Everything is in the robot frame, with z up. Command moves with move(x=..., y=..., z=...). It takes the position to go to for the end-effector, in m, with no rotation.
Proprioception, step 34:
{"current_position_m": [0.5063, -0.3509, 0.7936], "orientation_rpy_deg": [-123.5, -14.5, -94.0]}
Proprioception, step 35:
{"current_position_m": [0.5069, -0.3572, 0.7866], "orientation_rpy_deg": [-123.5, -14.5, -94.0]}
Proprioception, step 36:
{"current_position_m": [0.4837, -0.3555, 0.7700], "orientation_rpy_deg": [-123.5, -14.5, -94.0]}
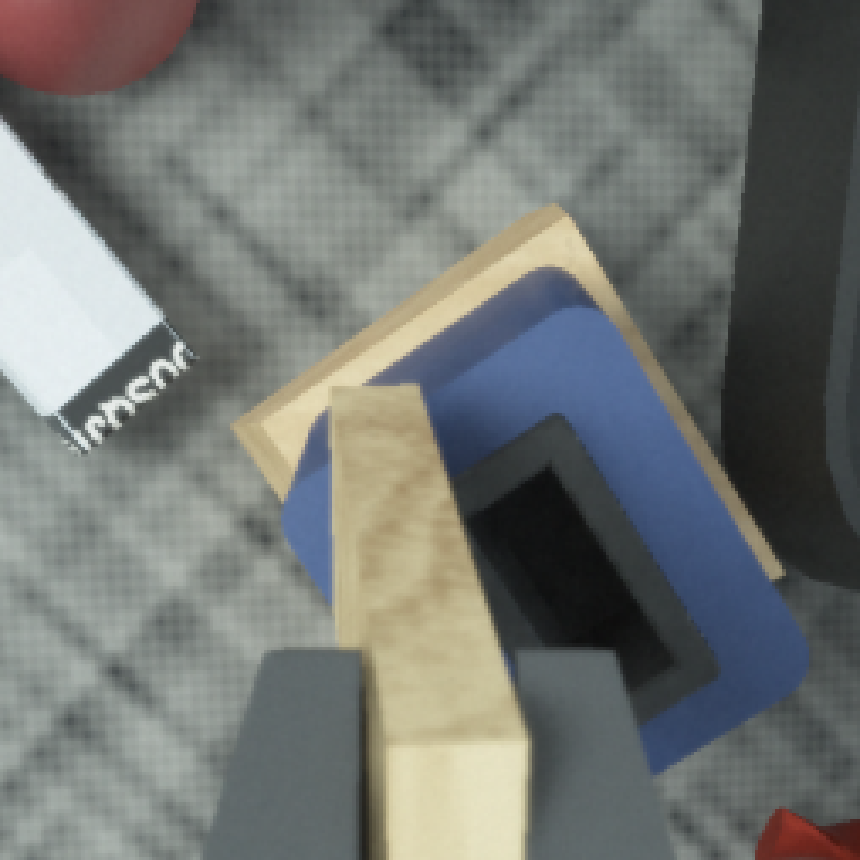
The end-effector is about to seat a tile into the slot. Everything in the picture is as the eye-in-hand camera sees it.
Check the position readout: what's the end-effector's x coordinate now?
0.4837 m
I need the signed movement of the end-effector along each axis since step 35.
[-0.0232, 0.0017, -0.0166]
